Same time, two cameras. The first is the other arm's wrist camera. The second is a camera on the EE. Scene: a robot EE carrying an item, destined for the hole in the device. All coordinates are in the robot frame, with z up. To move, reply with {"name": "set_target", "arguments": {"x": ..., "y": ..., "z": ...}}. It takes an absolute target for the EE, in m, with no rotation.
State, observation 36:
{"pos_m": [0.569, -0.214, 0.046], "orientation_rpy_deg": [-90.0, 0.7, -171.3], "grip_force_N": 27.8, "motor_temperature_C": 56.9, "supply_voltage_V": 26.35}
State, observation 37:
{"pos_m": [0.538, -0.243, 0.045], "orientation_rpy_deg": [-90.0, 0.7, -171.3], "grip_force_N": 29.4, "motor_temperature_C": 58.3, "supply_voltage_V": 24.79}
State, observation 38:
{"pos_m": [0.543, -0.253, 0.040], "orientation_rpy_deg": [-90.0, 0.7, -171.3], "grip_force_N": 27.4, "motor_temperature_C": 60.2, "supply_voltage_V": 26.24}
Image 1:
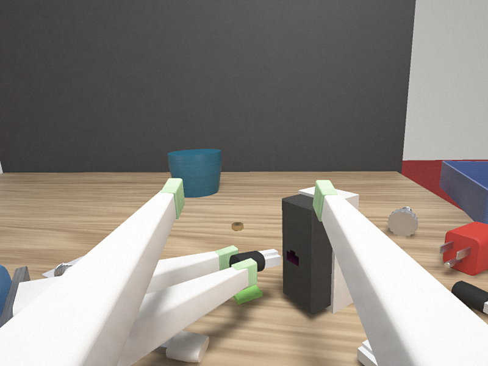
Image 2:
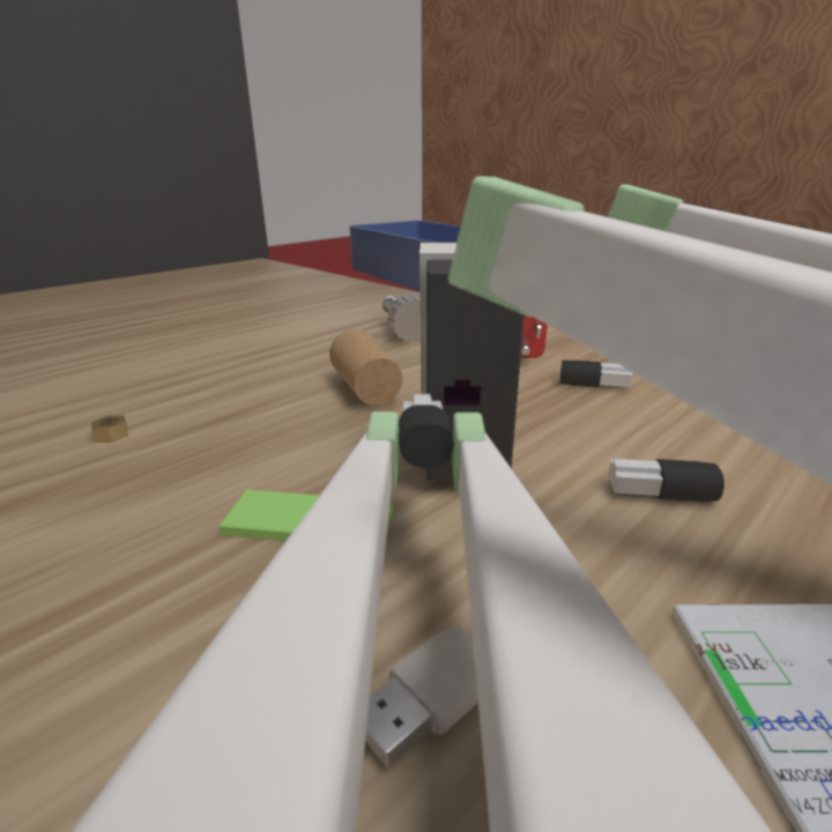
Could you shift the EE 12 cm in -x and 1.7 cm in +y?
{"name": "set_target", "arguments": {"x": 0.423, "y": -0.236, "z": 0.040}}
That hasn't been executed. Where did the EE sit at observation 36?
[0.569, -0.214, 0.046]
